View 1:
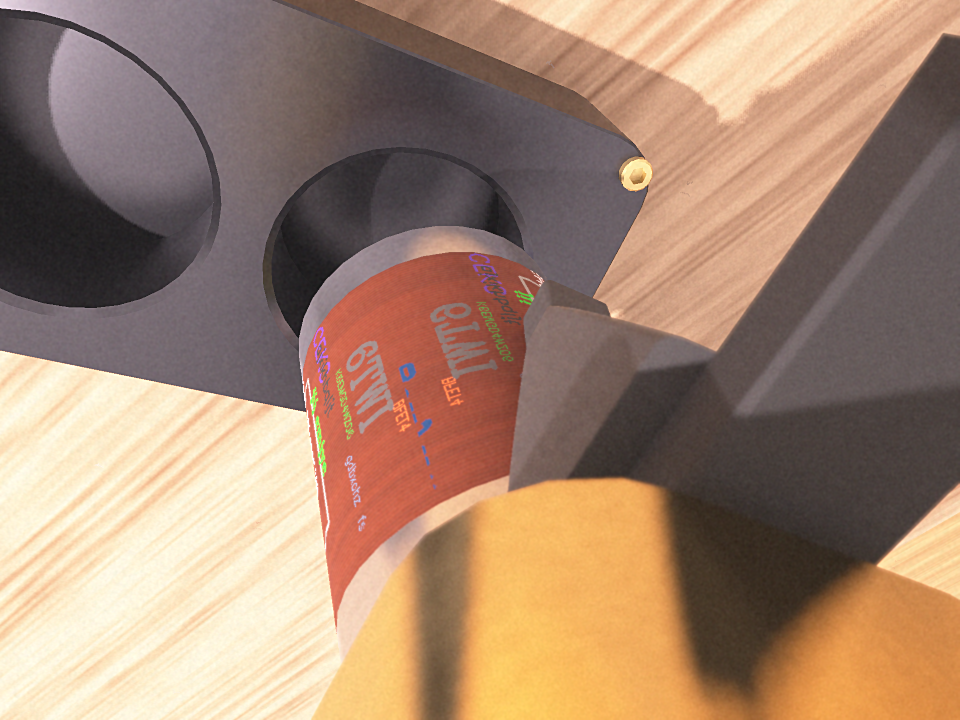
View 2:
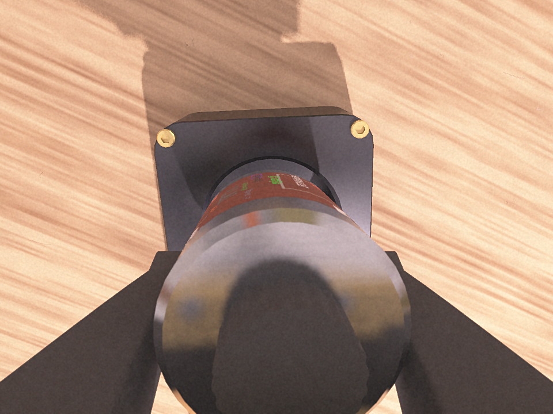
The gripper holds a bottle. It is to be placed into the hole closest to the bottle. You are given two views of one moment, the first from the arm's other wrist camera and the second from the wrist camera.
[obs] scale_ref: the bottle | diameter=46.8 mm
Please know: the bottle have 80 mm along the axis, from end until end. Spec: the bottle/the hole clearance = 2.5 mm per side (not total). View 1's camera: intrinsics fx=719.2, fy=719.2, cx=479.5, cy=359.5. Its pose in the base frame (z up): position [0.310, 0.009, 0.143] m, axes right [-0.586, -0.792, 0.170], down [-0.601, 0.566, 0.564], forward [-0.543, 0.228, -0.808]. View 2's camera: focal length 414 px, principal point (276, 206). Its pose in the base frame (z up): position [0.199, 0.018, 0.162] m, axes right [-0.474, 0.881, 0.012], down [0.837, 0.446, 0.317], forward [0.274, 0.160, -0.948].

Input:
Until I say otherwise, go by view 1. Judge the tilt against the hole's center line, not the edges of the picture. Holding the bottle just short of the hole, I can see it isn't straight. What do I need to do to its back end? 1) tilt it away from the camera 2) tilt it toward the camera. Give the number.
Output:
2

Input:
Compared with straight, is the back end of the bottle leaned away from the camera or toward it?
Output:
Away from the camera

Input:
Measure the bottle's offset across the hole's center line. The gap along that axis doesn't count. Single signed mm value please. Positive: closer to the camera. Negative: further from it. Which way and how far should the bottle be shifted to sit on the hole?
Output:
1.2

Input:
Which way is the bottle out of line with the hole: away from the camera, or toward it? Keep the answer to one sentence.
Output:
It is out of line away from the camera.

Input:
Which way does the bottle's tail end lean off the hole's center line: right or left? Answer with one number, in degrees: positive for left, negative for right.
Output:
-5.2

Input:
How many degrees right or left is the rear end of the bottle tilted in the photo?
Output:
5.2° right.
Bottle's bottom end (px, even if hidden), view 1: (429, 334)
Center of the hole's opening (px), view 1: (402, 280)
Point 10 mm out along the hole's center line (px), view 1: (407, 305)
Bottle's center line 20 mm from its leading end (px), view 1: (456, 408)
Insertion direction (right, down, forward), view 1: [-0.17, -0.56, 0.81]
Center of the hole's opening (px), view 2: (272, 225)
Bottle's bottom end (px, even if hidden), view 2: (270, 238)
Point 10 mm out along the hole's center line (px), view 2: (272, 235)
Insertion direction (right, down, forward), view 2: [-0.01, -0.32, 0.95]
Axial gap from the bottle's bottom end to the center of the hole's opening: 20.0 mm
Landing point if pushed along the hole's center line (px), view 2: (270, 217)
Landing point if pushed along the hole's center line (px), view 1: (418, 282)

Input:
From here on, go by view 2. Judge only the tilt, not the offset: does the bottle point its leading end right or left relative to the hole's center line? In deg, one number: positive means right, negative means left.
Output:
-2.2
